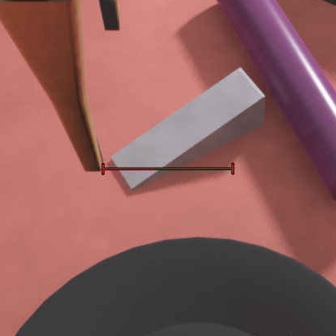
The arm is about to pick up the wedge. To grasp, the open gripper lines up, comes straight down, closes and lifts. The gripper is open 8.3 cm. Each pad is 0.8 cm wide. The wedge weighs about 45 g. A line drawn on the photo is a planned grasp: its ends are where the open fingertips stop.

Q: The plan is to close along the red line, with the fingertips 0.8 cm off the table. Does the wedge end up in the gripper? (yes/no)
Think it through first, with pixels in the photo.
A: Open fingertips: (103, 168) and (232, 168)
Way in: clear.
The fingers overlap it by 0.3 cm from their tips.
They meet a corner or a slope.
That's too steep for friction to hold.
Answer: no
